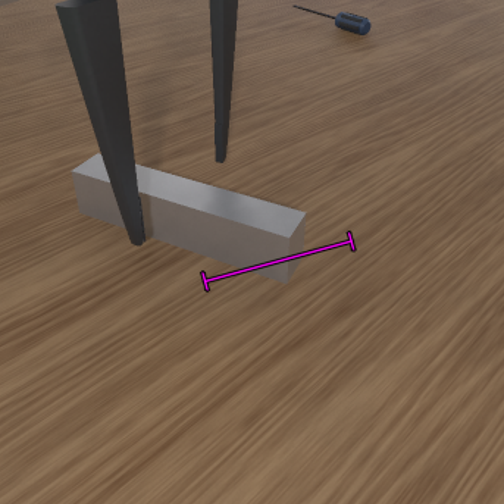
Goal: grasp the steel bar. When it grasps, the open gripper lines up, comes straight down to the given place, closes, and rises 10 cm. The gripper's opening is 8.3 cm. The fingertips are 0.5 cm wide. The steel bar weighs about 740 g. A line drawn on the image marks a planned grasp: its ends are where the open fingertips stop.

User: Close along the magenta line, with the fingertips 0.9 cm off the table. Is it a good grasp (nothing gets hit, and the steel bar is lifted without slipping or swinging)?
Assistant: No.
